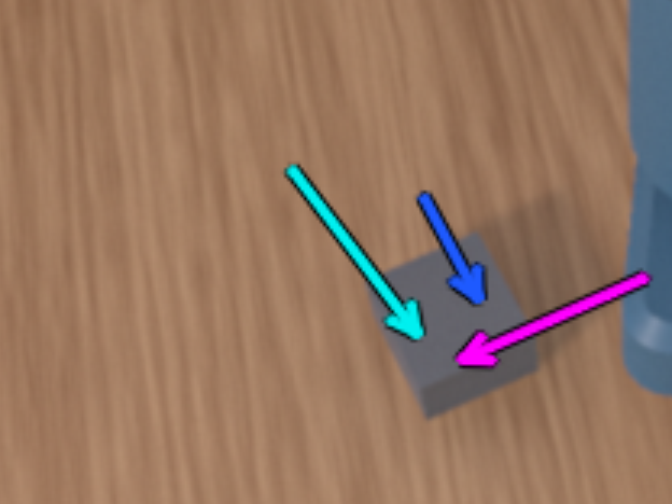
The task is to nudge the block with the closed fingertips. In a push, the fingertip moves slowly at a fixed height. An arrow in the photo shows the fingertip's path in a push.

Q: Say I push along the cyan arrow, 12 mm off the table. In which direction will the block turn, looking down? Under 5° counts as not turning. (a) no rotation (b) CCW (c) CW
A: b
